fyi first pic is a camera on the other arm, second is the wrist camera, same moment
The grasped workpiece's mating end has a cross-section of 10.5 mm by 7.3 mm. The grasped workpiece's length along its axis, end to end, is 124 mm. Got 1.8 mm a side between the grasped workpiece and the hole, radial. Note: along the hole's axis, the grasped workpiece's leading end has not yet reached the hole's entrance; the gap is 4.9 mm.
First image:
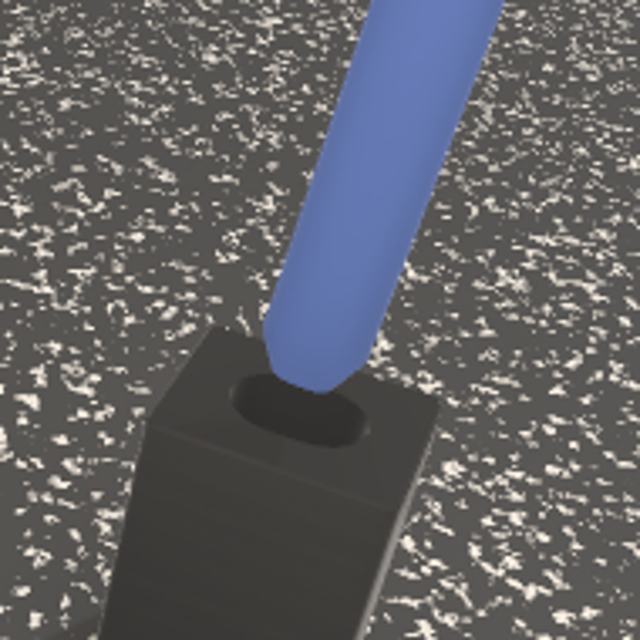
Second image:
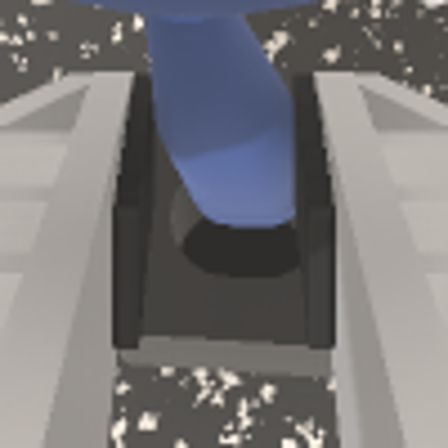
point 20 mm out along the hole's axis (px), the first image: (349, 233)
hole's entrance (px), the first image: (298, 409)
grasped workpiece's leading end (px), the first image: (302, 375)
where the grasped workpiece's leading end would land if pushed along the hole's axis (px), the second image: (250, 198)

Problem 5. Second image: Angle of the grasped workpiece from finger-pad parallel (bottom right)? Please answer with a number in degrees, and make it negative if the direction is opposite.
3
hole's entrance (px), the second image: (246, 218)
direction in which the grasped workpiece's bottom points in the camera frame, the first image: [-0.16, 0.80, 0.58]

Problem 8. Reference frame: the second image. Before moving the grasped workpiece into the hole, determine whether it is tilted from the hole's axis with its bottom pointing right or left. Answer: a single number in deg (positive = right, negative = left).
3
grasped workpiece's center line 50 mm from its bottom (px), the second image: (218, 95)
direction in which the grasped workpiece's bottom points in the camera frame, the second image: [0.06, 0.31, 0.95]
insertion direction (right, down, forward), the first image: [-0.11, 0.81, 0.58]
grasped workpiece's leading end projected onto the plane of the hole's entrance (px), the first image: (291, 417)

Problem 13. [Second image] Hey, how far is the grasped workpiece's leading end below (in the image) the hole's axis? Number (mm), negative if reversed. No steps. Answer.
-1.8

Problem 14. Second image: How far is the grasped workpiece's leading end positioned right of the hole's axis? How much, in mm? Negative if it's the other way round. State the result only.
0.4
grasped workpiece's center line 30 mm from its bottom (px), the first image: (404, 93)
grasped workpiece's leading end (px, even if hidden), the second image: (250, 190)
